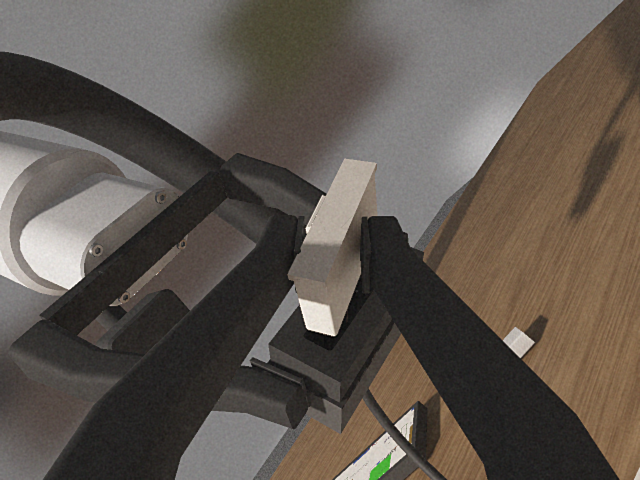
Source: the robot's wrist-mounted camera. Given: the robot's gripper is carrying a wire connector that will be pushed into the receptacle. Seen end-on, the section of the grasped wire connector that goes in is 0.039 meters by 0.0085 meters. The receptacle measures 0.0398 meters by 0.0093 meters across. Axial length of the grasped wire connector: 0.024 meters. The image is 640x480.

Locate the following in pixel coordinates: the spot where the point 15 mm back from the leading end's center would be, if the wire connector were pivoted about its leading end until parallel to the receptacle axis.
(346, 236)
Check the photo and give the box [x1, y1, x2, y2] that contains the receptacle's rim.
[301, 246, 395, 351]
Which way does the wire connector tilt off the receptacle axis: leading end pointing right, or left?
Right
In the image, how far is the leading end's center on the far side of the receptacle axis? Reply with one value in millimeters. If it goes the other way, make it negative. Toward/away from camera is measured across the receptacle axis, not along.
-1
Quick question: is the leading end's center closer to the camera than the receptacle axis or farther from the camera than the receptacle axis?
Closer
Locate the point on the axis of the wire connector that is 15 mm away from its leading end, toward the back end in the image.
(339, 239)
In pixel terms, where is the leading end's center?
(344, 274)
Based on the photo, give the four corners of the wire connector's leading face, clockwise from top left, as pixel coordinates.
(351, 222), (379, 227), (336, 337), (305, 329)
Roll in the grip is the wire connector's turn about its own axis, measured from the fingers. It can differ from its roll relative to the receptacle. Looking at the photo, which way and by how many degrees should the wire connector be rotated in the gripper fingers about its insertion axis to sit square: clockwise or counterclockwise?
counterclockwise, 19°
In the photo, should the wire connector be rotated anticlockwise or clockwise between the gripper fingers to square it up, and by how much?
It should be rotated 19° anticlockwise between the fingers.
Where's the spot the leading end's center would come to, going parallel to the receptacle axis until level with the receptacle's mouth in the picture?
(344, 297)
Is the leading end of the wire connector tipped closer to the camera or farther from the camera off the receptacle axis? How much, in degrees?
3° farther
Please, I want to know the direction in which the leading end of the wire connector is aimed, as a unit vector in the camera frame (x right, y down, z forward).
[0.13, 0.65, 0.75]
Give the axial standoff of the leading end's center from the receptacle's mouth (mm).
10
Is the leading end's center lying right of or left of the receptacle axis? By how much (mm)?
2 mm left
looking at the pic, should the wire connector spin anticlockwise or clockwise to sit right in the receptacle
clockwise
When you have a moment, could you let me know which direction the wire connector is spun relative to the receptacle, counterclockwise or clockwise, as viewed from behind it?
Counterclockwise
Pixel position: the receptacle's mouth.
(351, 294)
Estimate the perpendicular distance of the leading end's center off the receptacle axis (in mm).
2
